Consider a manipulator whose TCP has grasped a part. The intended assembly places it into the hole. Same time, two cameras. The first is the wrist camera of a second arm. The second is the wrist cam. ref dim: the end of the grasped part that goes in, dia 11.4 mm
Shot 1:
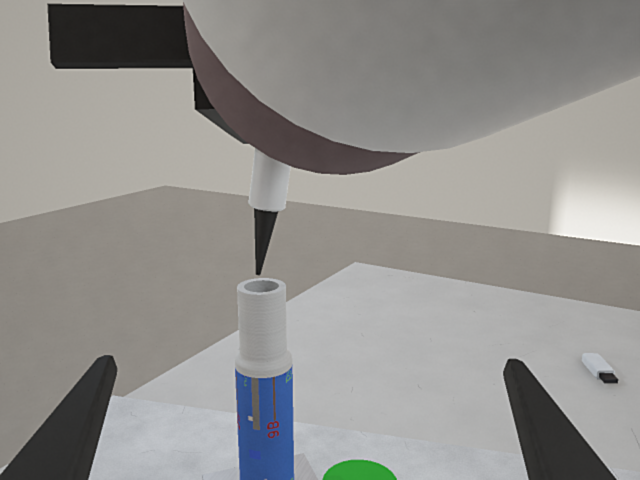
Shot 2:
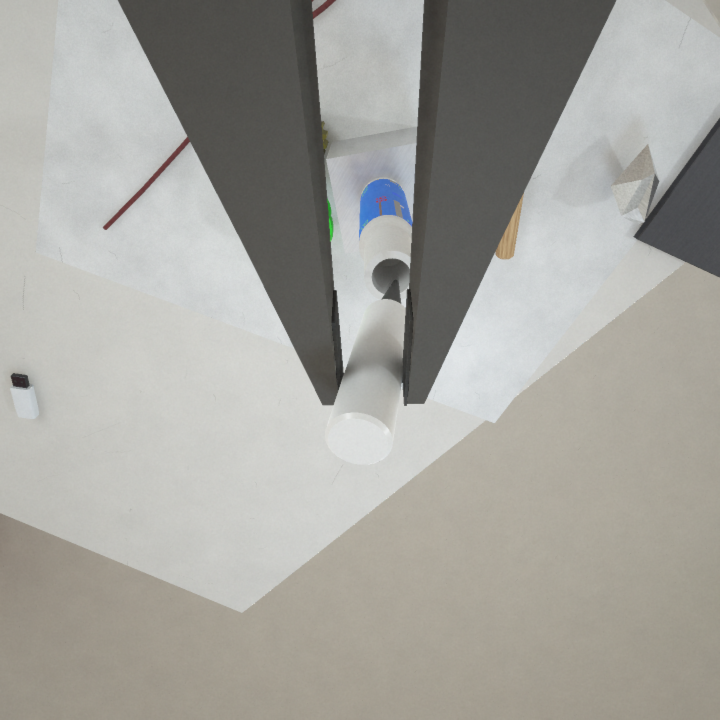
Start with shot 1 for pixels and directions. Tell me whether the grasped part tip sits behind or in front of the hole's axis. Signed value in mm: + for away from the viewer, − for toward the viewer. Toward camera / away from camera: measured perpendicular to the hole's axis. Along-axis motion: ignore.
-0.5
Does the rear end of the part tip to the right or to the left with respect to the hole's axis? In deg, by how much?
Right, 8.5 degrees
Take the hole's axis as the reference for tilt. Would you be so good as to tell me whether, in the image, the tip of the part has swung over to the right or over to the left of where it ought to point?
It has swung 8.5° over to the left.
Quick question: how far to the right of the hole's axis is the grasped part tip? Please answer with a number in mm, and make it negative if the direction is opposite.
-1.4
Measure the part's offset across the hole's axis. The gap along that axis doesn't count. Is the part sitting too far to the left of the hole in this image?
Yes
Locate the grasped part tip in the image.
(258, 274)
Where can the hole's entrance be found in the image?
(261, 286)
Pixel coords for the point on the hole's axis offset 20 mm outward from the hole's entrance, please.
(260, 244)
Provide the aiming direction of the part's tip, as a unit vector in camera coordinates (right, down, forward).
[-0.14, 0.96, 0.25]
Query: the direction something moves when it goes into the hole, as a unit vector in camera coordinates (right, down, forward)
[0.00, 0.96, 0.27]
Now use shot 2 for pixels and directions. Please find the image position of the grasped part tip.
(395, 282)
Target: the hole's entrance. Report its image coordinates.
(391, 277)
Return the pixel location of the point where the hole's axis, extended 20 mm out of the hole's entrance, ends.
(393, 298)
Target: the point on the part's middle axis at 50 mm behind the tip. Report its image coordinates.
(380, 346)
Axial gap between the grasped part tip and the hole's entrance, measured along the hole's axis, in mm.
5.9 mm
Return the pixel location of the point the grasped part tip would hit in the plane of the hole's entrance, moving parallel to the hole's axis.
(395, 276)
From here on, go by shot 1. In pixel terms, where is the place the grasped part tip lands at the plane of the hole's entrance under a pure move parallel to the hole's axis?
(258, 286)
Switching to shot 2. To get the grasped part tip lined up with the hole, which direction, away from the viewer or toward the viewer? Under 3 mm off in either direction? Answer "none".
none
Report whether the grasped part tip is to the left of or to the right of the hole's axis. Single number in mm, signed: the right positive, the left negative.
1.5
